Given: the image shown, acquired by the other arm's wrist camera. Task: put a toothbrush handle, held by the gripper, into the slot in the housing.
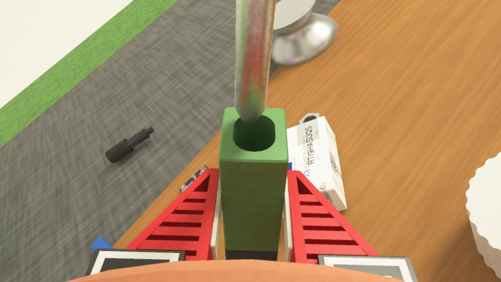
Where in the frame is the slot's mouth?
(254, 131)

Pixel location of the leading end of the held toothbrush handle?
(249, 113)

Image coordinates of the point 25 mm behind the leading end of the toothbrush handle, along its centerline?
(255, 11)

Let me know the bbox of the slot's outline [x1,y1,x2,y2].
[232, 113, 275, 151]

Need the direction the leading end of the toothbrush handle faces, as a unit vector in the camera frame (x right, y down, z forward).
[-0.04, 0.68, 0.73]

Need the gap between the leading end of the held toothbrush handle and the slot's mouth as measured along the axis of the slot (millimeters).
3 mm

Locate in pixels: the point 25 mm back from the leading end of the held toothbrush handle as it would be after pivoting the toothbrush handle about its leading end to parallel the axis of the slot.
(250, 7)

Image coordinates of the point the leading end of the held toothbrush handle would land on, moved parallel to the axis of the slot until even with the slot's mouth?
(249, 122)

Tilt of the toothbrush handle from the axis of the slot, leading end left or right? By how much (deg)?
left, 2°

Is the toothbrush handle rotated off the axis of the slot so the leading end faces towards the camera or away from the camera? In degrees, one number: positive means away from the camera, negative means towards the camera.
4

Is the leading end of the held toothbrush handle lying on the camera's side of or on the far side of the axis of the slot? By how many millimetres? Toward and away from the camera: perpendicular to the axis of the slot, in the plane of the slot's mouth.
far side, 3 mm

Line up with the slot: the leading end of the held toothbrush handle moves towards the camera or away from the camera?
towards

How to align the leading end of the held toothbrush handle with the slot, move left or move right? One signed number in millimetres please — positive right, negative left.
1

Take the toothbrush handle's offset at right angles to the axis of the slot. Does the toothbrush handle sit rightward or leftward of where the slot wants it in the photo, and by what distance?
Leftward, 1 mm

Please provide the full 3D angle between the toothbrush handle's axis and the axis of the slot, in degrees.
4°
